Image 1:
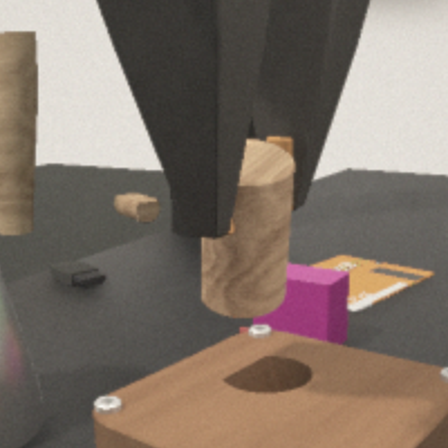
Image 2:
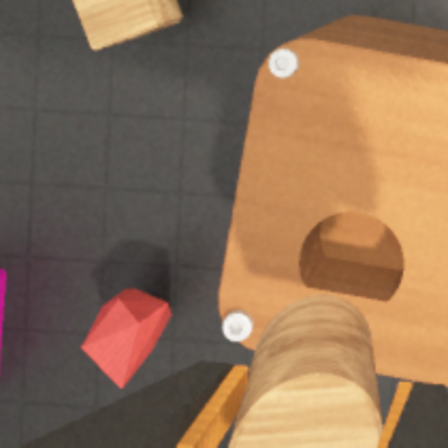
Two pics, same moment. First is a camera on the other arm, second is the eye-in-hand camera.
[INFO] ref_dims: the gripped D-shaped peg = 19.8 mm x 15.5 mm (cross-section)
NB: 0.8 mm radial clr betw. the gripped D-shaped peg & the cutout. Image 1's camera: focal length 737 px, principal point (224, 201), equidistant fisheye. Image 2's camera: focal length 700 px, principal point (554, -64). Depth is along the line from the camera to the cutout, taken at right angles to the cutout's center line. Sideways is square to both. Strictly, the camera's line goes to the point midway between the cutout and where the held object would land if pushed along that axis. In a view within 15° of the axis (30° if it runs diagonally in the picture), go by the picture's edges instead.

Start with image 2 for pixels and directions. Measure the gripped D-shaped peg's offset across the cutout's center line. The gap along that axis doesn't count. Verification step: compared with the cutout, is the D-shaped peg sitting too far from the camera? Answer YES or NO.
YES
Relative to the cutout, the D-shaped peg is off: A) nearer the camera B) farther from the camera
B
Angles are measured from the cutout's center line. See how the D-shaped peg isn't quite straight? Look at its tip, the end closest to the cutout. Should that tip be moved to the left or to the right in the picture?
Right
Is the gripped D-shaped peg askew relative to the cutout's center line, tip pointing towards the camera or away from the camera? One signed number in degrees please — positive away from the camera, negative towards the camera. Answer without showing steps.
18
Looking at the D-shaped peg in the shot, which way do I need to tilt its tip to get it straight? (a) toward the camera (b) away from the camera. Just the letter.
a
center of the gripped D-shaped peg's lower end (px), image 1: (242, 292)
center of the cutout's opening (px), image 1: (266, 373)
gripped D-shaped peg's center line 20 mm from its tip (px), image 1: (244, 219)
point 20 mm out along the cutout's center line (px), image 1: (267, 291)
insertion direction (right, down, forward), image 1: [0.02, 0.98, 0.18]
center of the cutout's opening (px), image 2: (351, 263)
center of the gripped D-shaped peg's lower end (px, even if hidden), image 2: (314, 353)
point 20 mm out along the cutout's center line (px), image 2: (317, 320)
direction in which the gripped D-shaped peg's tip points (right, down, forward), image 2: [-0.29, 0.16, 0.94]
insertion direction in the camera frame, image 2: [0.00, -0.02, 1.00]
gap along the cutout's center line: 18.5 mm
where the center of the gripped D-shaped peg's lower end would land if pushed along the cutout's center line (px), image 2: (346, 296)
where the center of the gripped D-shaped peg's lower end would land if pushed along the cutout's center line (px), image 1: (242, 366)
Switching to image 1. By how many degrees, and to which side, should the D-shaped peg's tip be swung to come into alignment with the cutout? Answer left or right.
2 degrees, right
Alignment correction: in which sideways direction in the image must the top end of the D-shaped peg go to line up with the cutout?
Left
